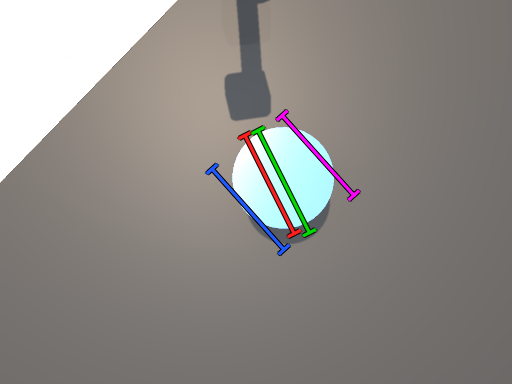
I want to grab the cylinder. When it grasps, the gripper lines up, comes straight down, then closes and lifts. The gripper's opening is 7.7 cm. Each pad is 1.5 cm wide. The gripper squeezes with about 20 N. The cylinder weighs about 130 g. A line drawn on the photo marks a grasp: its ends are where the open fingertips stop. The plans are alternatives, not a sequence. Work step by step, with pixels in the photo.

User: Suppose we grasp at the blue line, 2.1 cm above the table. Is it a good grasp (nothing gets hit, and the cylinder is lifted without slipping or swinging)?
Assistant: Open fingertips: [212, 168] and [283, 249]
Way in: clear.
The fingers overlap it by 2.2 cm from their tips.
They meet a corner or a slope.
That's too steep for friction to hold.
Answer: No

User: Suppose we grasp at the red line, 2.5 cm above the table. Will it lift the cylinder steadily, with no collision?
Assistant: Open fingertips: [244, 135] and [294, 233]
Way in: clear.
The fingers overlap it by 1.9 cm from their tips.
Width at the pads: 6.3 cm
Once gripped, the pads press on it about 5° from head-on.
Weight: about 130 g
Center of mass: [280, 179], 0.8 cm horizontally from the middle of where it's gripped
The pads can hold that.
Answer: Yes.

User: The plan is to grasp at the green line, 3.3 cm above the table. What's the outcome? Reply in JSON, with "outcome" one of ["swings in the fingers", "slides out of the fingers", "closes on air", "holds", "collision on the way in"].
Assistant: Open fingertips: [258, 130] and [309, 232]
Way in: clear.
The fingers overlap it by 1.1 cm from their tips.
Width at the pads: 6.3 cm
Once gripped, the pads press on it head-on.
Weight: about 130 g
Center of mass: [280, 179], 0.0 cm horizontally from the middle of where it's gripped
The pads can hold that.
Answer: {"outcome": "holds"}
